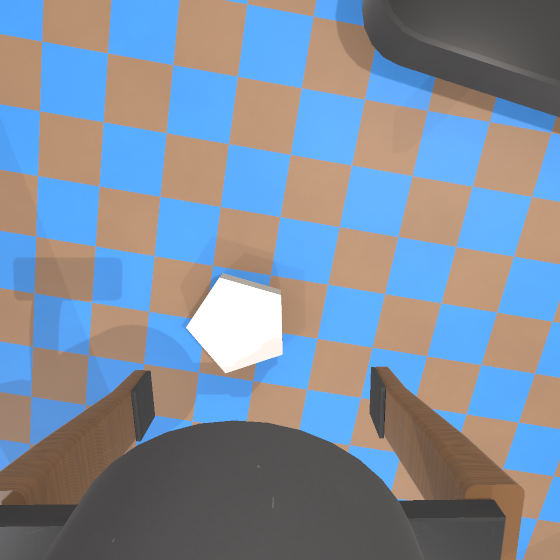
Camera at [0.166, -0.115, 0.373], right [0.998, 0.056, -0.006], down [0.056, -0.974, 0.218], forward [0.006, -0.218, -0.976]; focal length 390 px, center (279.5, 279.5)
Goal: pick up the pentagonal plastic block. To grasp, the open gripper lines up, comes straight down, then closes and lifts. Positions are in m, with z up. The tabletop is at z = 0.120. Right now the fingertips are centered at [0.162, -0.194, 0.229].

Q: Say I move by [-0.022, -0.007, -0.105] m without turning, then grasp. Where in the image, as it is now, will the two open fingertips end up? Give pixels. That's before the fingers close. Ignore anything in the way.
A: [171, 322] and [302, 320]

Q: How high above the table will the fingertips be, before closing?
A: 0.004 m

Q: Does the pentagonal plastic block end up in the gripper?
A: Yes
